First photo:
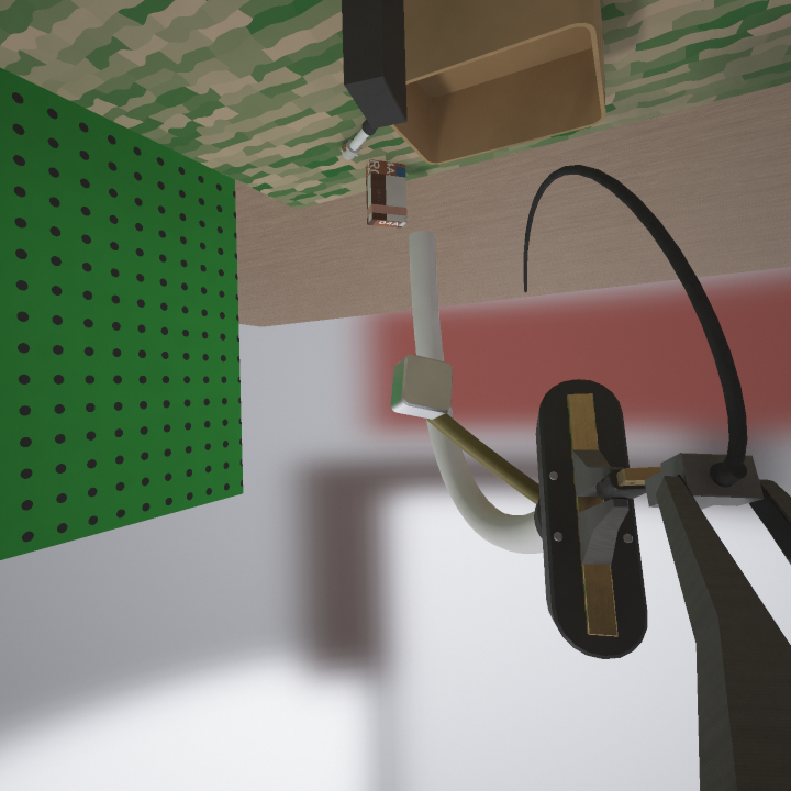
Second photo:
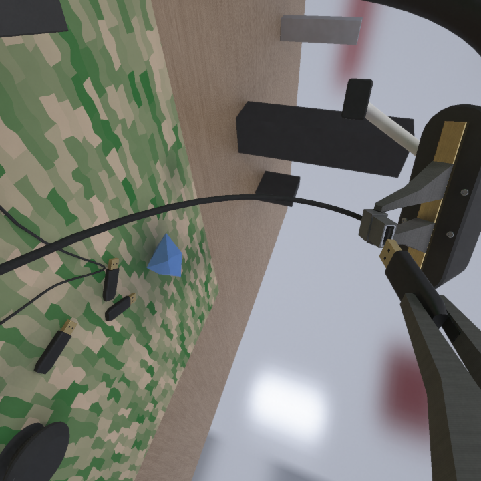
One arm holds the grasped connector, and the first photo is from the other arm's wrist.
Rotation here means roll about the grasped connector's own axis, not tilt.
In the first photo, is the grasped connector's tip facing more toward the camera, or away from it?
toward
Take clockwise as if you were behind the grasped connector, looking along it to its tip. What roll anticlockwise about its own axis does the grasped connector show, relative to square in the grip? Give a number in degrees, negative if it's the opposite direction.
-3
